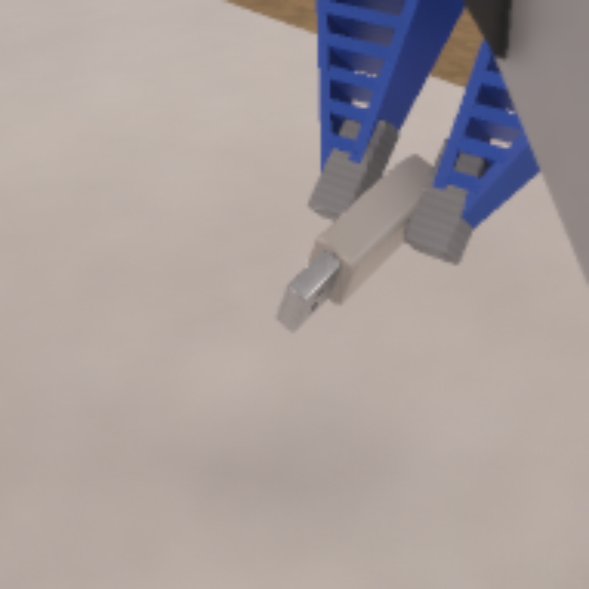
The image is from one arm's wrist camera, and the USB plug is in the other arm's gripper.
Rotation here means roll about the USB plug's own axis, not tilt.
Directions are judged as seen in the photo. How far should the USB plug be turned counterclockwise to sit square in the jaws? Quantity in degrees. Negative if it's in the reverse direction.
28

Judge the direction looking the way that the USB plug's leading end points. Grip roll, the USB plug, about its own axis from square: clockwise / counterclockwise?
Counterclockwise

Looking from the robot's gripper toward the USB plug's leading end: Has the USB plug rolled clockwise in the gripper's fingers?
No

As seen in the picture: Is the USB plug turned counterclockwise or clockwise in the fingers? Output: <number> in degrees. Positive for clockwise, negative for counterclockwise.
28
